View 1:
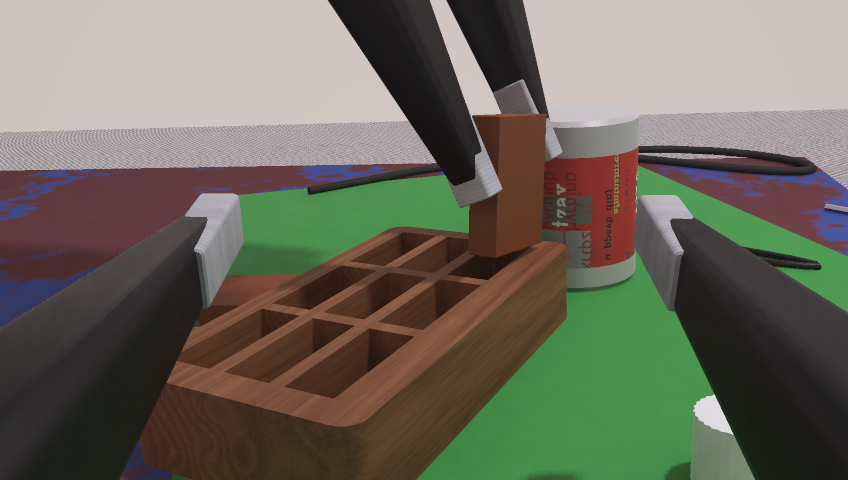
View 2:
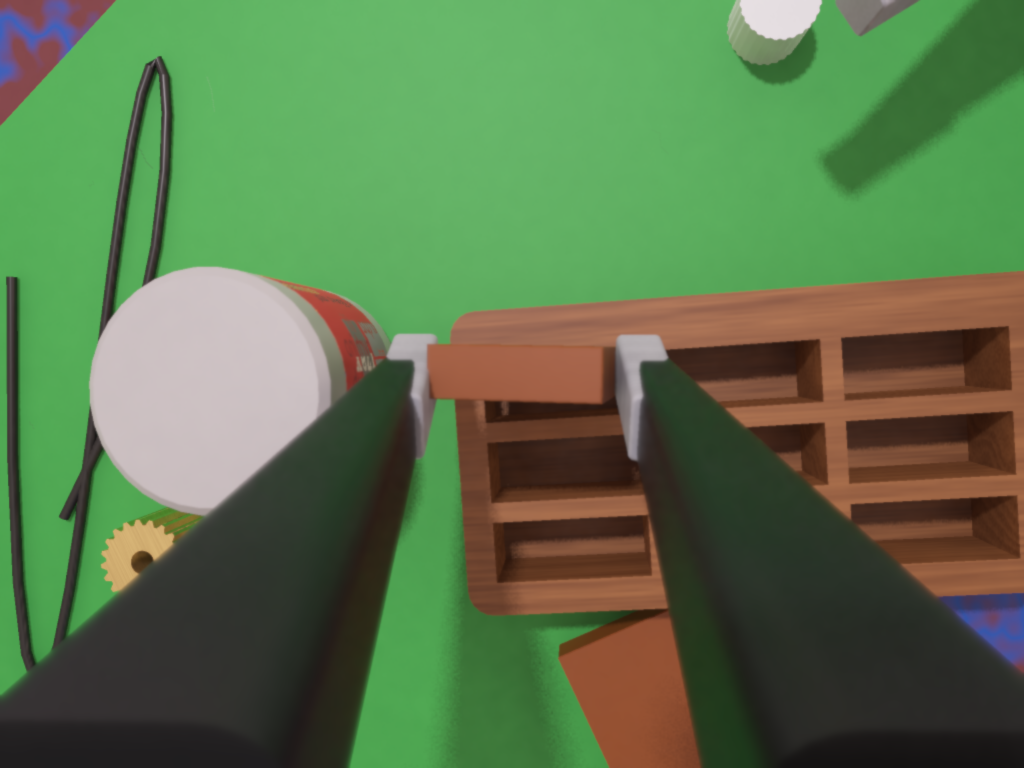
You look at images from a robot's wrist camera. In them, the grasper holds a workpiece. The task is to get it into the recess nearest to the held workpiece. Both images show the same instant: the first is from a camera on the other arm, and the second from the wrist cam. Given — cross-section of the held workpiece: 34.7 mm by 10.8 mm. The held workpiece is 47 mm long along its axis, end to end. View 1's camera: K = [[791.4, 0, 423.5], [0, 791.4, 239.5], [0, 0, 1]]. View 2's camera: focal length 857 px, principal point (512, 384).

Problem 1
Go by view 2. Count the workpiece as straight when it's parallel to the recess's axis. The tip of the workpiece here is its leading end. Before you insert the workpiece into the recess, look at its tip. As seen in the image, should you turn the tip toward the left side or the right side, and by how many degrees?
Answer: The left side, 7 degrees

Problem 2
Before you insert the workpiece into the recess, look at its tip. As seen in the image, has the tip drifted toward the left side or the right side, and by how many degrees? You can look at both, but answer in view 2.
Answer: The right side, 7 degrees

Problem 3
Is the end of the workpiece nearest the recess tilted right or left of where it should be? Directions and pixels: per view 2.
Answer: right

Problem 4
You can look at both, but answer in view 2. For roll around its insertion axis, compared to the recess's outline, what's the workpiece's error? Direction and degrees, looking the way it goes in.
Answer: Clockwise 5°

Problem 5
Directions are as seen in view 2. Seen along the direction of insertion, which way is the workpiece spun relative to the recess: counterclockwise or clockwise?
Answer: It's spun clockwise.

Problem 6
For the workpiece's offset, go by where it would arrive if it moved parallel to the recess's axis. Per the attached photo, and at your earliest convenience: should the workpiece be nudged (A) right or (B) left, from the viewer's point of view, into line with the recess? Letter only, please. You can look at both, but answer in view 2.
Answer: A

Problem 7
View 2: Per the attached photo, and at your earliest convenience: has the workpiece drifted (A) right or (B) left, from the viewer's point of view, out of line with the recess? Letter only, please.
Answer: B

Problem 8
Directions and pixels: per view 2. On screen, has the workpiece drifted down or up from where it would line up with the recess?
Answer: Up

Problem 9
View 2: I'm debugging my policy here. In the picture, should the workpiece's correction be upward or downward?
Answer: Downward
